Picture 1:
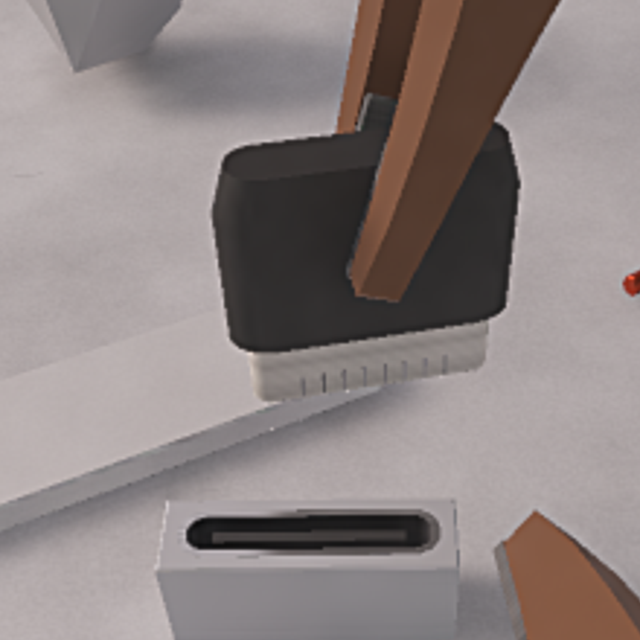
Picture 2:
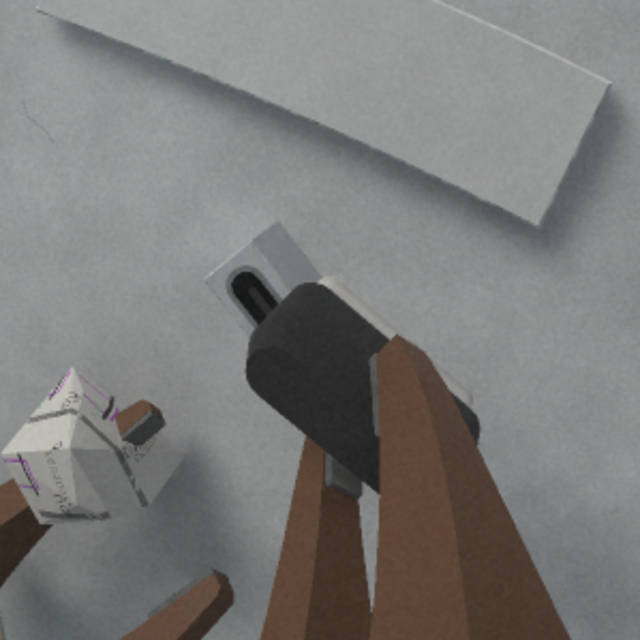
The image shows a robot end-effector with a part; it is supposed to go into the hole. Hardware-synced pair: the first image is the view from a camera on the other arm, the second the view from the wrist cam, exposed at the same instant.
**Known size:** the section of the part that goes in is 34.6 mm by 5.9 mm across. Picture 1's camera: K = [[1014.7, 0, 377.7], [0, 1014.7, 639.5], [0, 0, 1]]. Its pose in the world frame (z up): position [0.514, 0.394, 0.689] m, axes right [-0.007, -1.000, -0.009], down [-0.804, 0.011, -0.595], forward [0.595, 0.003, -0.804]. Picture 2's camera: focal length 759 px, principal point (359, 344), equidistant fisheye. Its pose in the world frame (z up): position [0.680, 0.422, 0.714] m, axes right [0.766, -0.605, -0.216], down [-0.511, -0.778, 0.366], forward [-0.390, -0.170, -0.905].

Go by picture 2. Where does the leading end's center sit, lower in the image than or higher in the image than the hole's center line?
Higher

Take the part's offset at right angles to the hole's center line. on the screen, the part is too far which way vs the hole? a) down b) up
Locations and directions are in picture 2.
b

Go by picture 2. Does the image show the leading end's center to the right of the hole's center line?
Yes

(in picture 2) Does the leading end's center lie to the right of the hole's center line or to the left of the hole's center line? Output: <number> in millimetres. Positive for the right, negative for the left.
22

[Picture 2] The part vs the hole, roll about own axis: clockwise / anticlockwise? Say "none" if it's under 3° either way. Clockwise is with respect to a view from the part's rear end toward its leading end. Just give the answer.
Anticlockwise

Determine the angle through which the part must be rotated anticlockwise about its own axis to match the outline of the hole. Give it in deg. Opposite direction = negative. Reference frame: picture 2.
-13
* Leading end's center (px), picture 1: (370, 374)
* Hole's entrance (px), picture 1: (309, 532)
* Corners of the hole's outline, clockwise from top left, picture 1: (189, 517), (430, 514), (432, 548), (184, 550)
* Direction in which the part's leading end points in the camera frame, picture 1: [0.00, 0.59, 0.81]
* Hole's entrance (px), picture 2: (292, 345)
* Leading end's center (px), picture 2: (394, 345)
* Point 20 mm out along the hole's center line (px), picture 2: (258, 387)
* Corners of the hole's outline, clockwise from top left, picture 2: (226, 284), (249, 266), (358, 404), (334, 420)
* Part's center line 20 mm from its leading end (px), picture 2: (371, 395)
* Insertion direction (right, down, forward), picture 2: [0.22, -0.37, 0.91]
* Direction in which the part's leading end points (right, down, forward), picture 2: [0.22, -0.37, 0.90]
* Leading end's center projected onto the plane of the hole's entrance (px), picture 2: (404, 324)
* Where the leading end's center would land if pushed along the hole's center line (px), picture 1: (371, 430)
